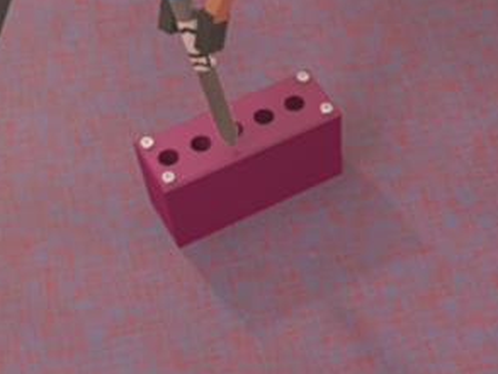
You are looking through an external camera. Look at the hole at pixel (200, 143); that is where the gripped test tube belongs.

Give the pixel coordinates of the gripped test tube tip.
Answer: (232, 146)
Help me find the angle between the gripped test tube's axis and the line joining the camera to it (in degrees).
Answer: 50°
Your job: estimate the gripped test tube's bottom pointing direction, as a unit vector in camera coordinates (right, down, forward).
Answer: [0.14, 0.59, 0.80]
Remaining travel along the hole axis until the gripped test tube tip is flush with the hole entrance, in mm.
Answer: 1.8 mm
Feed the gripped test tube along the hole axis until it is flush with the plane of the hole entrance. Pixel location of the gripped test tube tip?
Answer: (233, 149)
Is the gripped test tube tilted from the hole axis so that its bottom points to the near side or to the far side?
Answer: Near side
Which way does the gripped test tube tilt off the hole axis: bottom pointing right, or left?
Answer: Right
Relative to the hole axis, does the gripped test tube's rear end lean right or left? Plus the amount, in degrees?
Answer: Left, 7°
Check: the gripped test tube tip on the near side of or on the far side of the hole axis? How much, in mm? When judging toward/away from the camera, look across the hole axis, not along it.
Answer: Near side, 6.6 mm
